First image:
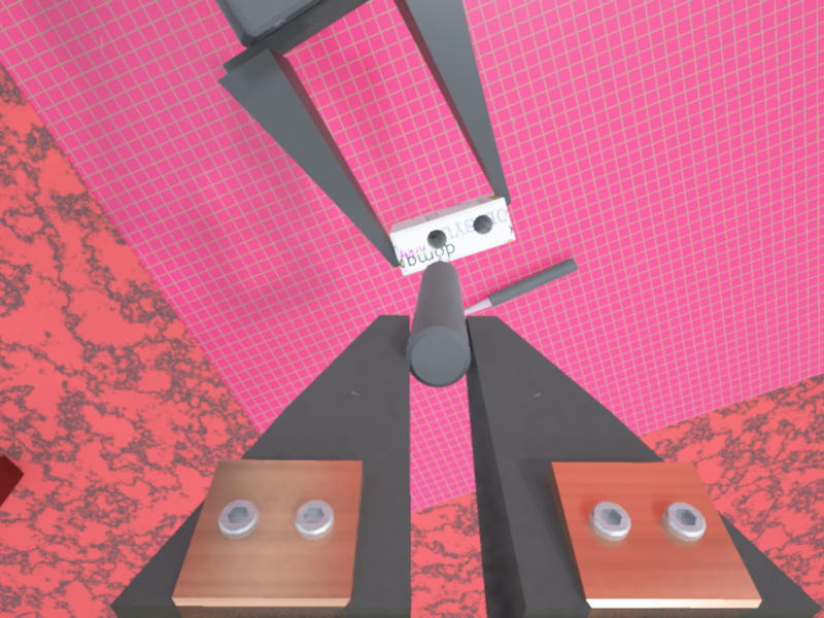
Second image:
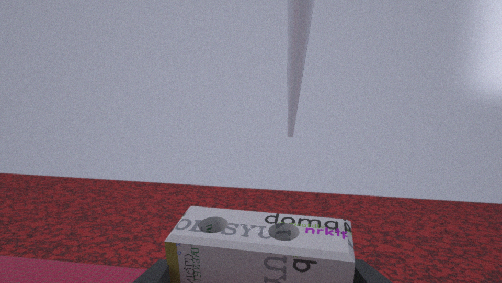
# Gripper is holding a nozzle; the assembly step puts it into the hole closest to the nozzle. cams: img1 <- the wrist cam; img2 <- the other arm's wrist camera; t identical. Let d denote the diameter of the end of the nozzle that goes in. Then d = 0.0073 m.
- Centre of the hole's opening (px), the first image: (436, 239)
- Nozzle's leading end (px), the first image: (441, 257)
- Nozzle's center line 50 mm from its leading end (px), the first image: (440, 284)
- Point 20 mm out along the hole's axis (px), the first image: (439, 245)
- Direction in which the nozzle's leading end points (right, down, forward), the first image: [0.06, -0.24, 0.97]
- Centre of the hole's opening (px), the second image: (283, 231)
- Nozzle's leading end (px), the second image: (290, 136)
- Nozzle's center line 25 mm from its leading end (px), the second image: (298, 31)
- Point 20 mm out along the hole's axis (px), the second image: (284, 161)
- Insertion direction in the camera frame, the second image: [0.02, 0.95, 0.32]
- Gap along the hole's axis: 25.4 mm
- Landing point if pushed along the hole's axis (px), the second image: (288, 224)
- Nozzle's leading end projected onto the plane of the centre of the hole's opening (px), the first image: (437, 248)
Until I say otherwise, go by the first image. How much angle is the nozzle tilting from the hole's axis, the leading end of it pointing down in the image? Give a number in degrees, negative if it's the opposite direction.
-0.1
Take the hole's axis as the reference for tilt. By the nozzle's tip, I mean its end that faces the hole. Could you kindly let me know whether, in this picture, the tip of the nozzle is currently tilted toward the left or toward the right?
The tip is tilted toward the right.
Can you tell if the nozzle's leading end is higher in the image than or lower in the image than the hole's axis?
Lower
